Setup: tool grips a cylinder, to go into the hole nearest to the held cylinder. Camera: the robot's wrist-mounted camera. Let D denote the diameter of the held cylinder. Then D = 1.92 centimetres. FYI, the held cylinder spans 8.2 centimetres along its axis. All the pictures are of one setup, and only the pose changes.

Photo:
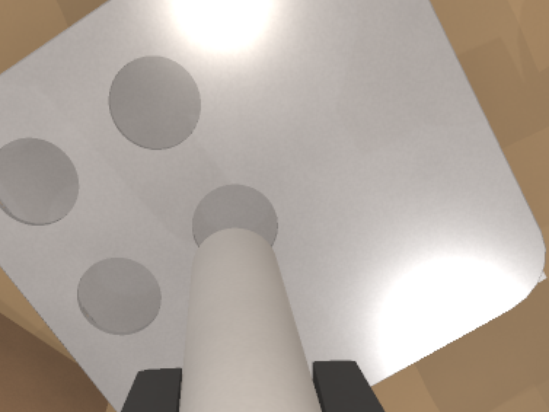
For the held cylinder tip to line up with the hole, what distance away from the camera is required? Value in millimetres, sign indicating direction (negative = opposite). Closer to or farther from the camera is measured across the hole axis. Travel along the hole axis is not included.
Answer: -4.6
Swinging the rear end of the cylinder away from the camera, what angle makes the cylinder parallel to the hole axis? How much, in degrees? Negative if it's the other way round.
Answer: +1

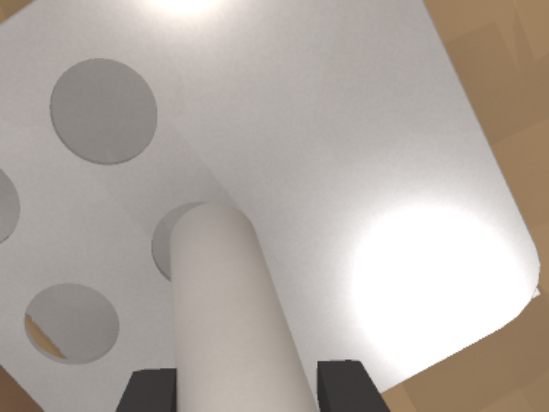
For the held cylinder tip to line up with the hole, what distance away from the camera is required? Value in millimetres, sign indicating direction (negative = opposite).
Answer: +0.7
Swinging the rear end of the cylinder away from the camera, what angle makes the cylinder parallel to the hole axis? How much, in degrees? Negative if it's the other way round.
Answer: 0

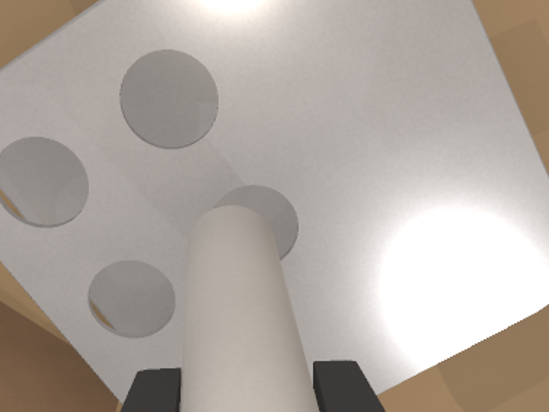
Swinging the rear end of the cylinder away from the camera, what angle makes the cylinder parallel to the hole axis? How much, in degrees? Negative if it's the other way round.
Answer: 0
